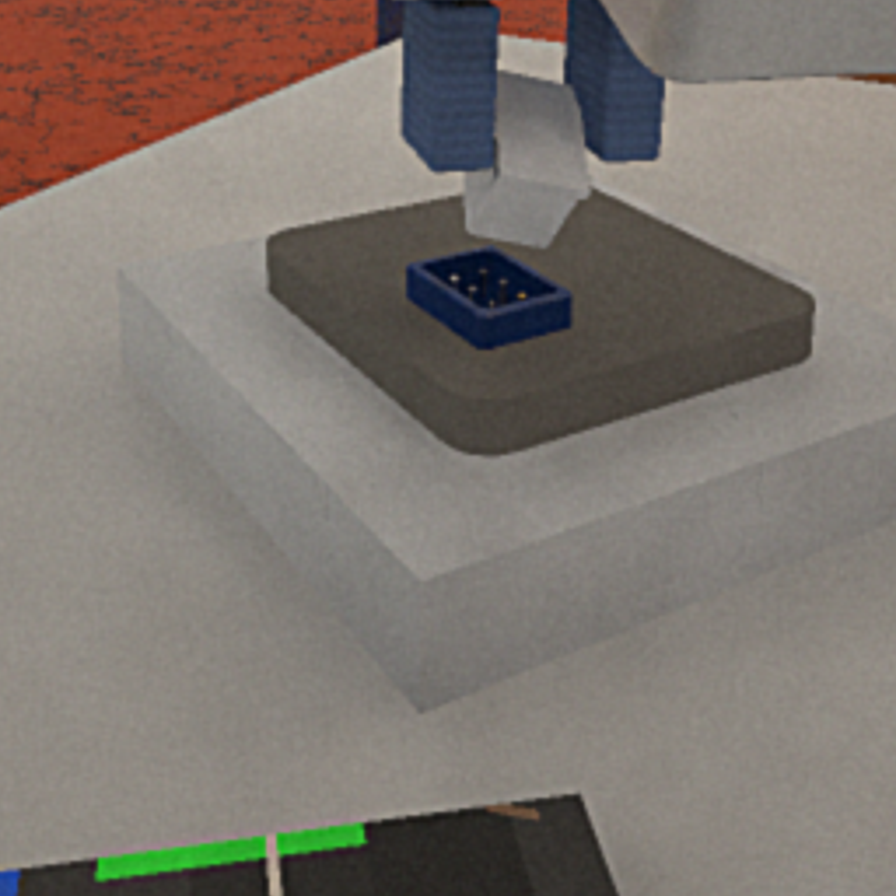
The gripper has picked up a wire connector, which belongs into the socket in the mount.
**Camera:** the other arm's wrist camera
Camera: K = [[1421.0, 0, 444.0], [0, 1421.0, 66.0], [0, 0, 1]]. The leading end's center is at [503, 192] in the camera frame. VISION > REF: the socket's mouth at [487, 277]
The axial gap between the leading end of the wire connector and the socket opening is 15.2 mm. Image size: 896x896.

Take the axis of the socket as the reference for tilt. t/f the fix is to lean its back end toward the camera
false
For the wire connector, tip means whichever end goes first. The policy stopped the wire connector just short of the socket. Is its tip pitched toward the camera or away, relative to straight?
Its tip is pitched away from the camera.
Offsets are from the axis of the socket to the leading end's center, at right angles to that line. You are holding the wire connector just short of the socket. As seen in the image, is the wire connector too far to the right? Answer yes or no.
Yes
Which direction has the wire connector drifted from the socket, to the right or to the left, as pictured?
It has drifted to the right.
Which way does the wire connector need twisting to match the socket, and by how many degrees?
Counterclockwise, 24°
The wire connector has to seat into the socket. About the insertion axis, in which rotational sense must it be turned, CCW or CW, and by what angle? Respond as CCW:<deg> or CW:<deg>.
CCW:24
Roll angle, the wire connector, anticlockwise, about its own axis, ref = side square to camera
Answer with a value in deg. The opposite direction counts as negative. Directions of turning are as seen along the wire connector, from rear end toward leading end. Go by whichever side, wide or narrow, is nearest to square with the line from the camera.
26
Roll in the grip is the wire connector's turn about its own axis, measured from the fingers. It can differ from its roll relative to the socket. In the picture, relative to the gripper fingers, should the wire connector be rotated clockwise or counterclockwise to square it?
It should be rotated counterclockwise.
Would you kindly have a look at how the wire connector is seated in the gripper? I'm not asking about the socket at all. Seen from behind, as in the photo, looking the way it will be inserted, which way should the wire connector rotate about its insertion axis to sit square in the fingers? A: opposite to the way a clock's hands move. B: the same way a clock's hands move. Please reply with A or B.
A
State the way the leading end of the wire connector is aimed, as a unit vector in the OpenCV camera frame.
[-0.32, 0.67, 0.67]
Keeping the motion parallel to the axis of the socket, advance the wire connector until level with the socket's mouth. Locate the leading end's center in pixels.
[502, 276]
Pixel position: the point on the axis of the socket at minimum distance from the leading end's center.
[489, 193]
